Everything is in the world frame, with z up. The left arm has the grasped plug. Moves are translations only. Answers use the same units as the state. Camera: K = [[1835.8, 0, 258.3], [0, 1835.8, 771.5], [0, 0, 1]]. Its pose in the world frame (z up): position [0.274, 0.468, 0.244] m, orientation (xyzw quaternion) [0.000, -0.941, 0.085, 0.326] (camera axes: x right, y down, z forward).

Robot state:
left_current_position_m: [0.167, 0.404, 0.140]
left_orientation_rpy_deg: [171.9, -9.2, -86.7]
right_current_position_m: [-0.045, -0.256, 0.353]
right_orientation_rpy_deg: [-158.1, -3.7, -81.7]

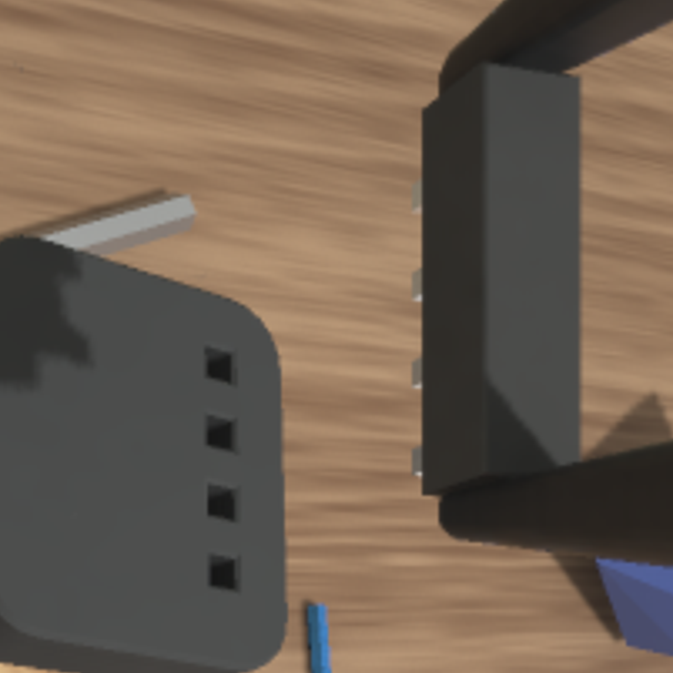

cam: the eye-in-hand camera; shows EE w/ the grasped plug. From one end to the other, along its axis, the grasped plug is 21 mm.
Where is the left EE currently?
[0.167, 0.404, 0.140]
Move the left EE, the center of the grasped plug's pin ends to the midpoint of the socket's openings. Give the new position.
[0.160, 0.404, 0.101]
